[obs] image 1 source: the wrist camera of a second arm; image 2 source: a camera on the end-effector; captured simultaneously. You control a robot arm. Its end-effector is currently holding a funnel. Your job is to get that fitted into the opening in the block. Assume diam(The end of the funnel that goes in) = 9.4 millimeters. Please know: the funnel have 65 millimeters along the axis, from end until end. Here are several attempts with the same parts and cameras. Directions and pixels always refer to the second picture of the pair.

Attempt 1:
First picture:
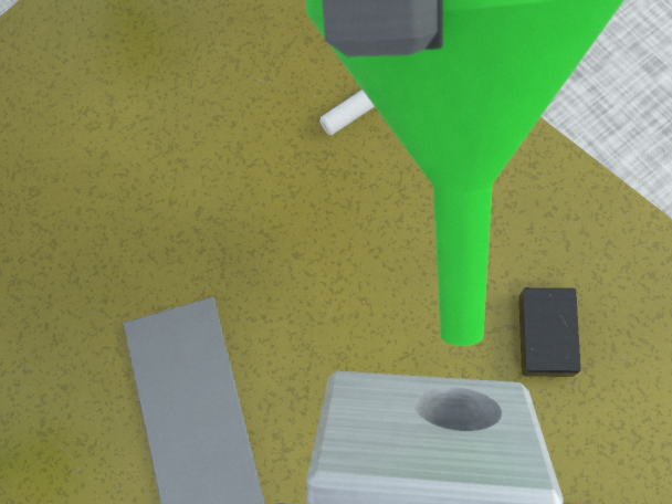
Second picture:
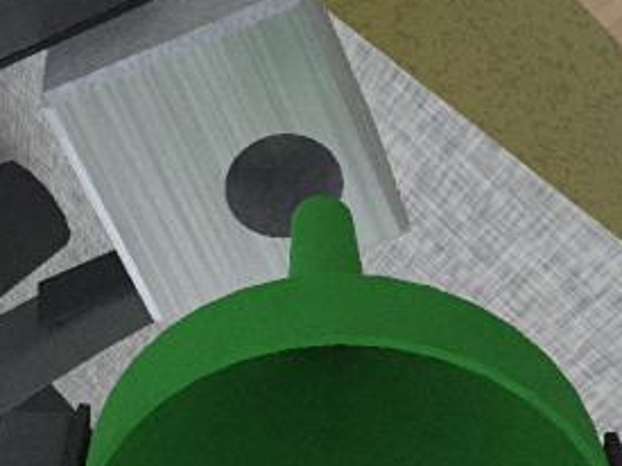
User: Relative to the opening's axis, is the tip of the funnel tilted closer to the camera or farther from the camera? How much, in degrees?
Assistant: farther, 5 deg
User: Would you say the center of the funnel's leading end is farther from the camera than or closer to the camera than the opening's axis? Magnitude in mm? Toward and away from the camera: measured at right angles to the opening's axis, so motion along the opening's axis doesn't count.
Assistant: closer, 1 mm
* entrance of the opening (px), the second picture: (283, 186)

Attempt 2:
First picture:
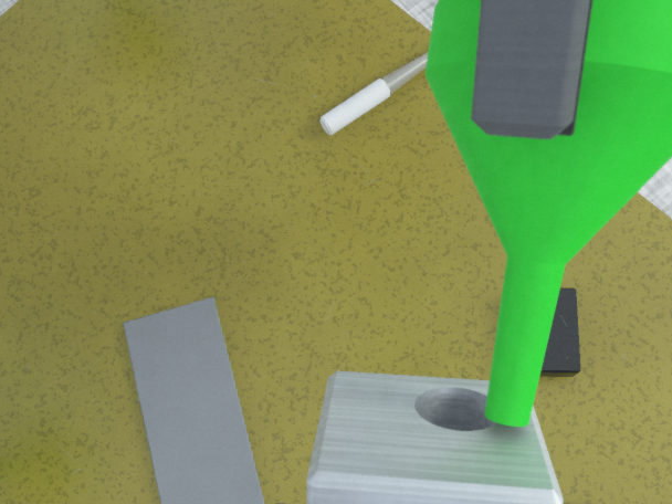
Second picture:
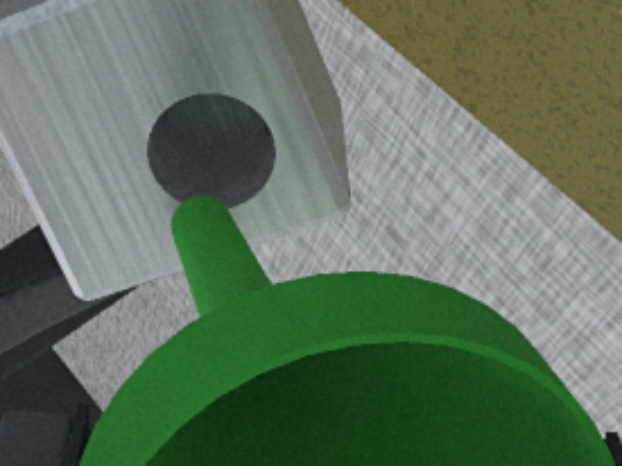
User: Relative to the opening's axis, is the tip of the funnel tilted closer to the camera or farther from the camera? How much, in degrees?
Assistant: farther, 2 deg
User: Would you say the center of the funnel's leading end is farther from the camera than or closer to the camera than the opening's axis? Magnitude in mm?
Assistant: farther, 9 mm
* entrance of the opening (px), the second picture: (211, 152)

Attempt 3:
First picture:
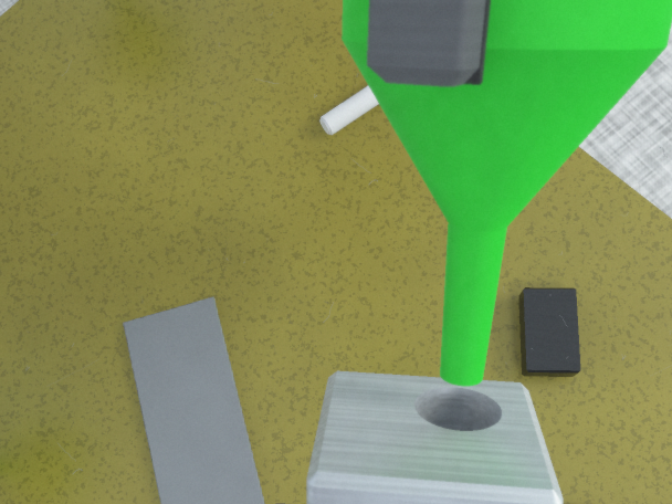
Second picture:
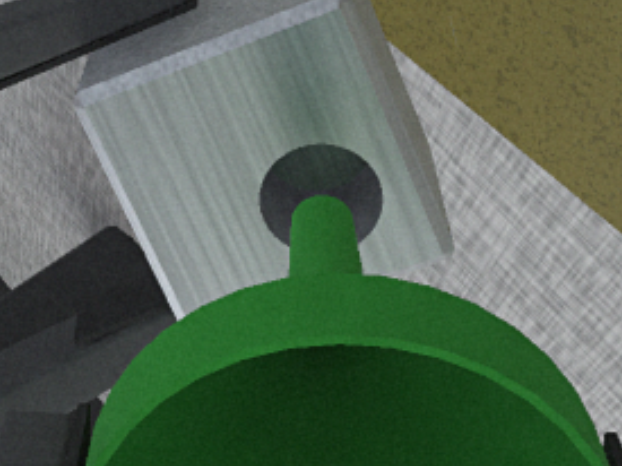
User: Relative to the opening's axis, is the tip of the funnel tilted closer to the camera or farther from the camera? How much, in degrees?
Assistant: 0 deg
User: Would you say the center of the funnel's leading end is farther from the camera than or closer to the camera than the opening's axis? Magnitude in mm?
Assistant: 0 mm
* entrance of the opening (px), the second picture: (320, 200)
